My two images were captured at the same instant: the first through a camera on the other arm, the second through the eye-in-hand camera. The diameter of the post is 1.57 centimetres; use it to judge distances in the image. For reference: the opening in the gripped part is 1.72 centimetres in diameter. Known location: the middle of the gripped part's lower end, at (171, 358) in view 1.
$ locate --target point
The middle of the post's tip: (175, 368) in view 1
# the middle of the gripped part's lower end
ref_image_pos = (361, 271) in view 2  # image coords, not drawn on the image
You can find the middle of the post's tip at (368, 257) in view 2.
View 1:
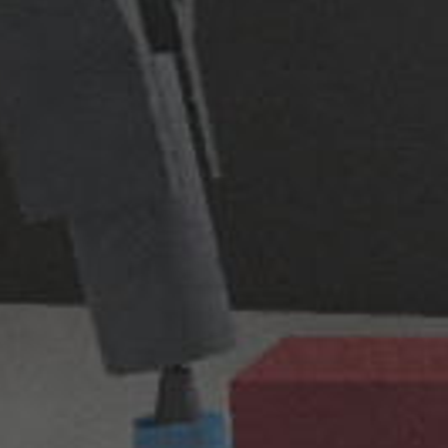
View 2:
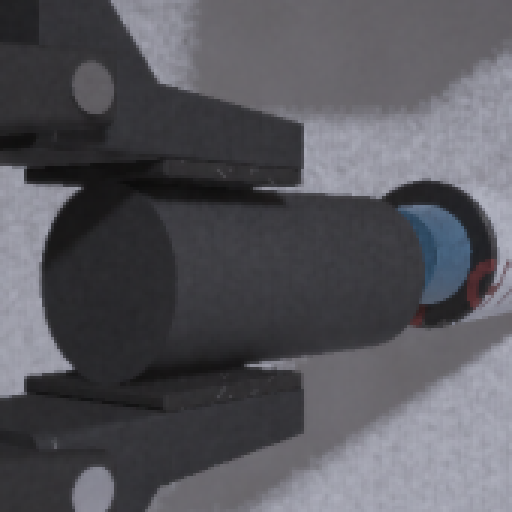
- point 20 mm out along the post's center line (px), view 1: (168, 241)
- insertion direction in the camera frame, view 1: [0.03, 0.98, 0.20]
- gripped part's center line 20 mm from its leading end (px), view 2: (266, 275)
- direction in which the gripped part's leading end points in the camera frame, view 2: [0.59, 0.00, 0.81]
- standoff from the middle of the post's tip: 1.9 mm
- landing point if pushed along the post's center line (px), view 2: (367, 271)
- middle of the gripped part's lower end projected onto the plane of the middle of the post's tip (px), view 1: (172, 370)
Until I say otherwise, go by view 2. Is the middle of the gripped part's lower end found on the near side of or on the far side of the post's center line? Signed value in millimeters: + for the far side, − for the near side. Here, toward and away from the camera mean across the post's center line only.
0.3
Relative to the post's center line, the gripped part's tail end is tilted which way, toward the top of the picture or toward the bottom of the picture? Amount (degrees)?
1° up
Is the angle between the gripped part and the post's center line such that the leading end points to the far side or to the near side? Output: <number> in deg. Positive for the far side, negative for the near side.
-10
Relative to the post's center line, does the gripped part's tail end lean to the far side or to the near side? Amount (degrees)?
10° to the far side
